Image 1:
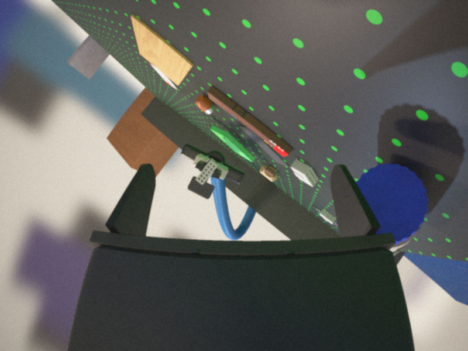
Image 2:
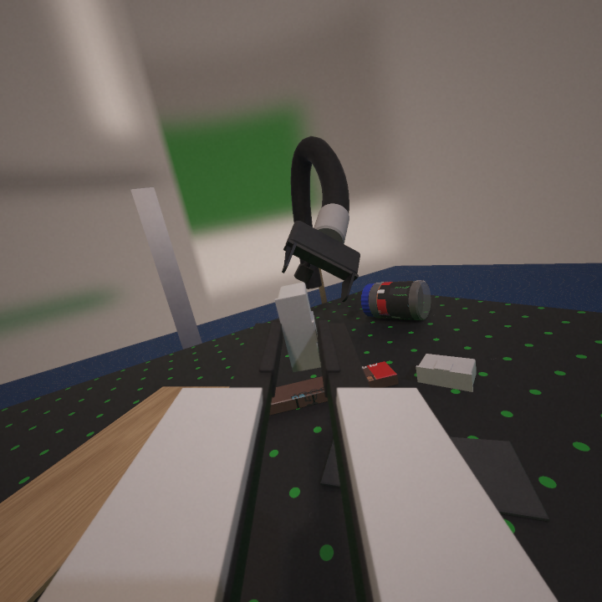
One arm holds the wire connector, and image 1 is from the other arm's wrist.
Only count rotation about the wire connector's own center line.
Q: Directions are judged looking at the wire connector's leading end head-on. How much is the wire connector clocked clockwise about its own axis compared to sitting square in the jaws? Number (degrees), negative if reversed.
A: 11.8
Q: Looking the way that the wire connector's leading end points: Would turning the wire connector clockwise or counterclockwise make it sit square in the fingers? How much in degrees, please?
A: Clockwise, 11.8 degrees
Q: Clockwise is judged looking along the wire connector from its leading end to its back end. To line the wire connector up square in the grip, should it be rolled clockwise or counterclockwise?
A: Counterclockwise
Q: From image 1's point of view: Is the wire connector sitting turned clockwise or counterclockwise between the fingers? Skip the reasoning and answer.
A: Clockwise
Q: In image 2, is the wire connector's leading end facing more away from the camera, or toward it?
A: Away
